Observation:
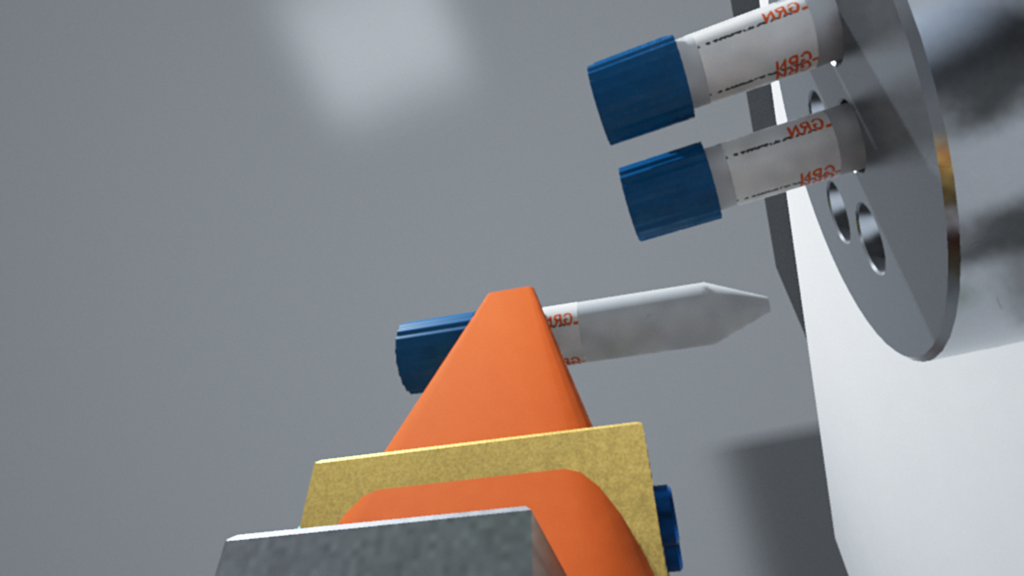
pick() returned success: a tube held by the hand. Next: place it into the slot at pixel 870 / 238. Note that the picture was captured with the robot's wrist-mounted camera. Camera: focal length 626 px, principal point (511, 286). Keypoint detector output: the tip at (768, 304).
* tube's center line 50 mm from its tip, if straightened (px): (499, 370)
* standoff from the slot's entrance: 18.7 mm
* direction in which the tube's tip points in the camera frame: [0.97, -0.16, -0.18]
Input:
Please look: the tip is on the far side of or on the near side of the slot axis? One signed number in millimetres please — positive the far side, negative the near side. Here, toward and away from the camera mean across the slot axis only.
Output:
-3.4
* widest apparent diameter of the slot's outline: 72 px
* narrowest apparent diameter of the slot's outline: 19 px
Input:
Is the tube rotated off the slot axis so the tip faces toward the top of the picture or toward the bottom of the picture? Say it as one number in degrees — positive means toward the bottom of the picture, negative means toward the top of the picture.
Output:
+6
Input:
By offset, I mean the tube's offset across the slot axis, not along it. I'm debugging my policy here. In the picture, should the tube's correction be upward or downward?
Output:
Upward
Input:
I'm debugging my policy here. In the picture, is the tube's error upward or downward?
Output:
Downward
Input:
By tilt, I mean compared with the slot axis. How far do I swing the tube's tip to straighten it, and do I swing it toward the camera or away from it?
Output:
7°, toward the camera
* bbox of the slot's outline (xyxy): [856, 204, 884, 273]
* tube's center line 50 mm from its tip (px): (486, 346)
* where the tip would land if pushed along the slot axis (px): (887, 275)
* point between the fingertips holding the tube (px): (525, 329)
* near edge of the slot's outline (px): (879, 235)
